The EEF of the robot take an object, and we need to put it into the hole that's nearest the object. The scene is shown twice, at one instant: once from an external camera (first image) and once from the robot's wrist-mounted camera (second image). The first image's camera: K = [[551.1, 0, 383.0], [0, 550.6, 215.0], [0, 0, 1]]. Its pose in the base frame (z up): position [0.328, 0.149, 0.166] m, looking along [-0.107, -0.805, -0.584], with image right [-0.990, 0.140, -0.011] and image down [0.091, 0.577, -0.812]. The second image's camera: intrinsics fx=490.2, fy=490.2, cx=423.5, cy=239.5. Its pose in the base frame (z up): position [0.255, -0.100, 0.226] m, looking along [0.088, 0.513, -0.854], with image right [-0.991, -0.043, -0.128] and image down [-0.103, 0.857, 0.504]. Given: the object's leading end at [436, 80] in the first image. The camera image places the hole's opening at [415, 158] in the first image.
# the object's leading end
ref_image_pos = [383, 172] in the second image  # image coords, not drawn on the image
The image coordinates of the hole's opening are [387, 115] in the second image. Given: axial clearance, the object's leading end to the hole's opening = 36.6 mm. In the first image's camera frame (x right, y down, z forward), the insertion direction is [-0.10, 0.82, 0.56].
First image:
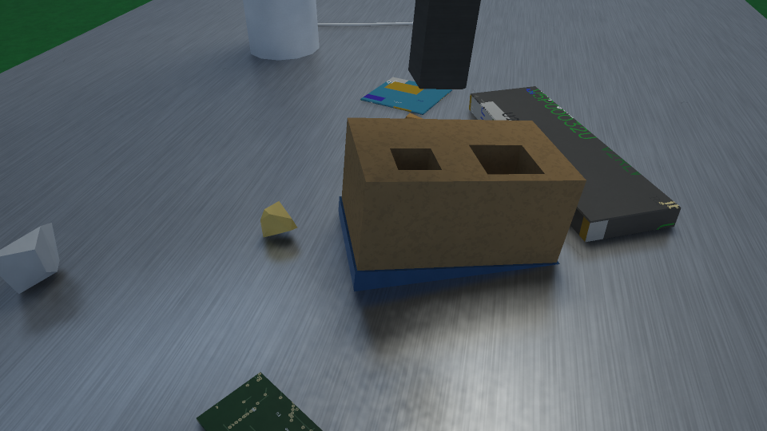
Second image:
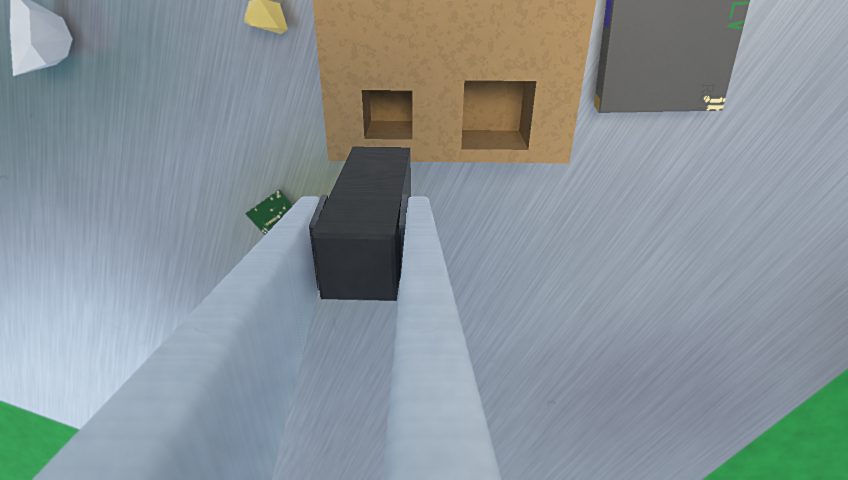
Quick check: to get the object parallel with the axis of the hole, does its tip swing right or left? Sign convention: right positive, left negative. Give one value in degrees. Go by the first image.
-1

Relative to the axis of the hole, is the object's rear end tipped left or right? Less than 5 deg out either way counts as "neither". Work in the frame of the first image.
neither

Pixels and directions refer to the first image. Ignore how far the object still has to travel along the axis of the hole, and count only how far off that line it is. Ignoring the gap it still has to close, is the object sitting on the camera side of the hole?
Yes

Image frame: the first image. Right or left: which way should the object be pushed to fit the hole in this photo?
It should be pushed to the left.

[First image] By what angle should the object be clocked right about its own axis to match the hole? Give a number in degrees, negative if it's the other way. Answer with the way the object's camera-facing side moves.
0
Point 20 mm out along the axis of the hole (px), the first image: [422, 114]
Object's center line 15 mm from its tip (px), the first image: [441, 39]
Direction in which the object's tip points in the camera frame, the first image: [-0.08, 0.82, 0.57]
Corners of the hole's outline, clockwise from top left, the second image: [361, 90], [412, 90], [412, 139], [364, 139]
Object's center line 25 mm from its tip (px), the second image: [372, 209]
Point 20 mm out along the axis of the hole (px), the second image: [383, 132]
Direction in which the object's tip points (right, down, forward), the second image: [0.04, -0.51, 0.86]
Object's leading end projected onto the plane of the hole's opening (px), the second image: [391, 134]
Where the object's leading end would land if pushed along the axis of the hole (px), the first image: [421, 167]
